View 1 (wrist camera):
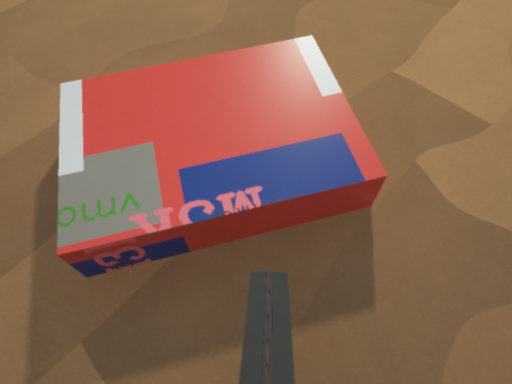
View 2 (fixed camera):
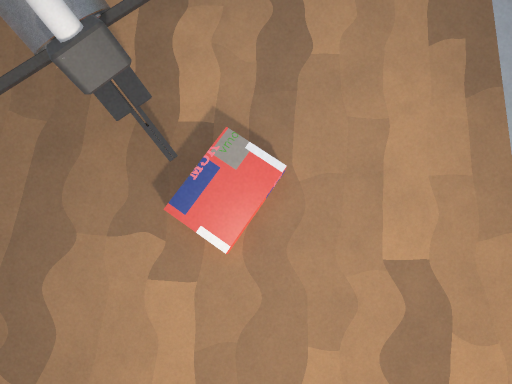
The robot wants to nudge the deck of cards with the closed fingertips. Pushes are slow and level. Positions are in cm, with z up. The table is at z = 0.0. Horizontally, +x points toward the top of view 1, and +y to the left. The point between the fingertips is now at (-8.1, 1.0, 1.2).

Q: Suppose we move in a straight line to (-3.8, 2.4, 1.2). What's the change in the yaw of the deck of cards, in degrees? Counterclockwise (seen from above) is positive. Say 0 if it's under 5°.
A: 0
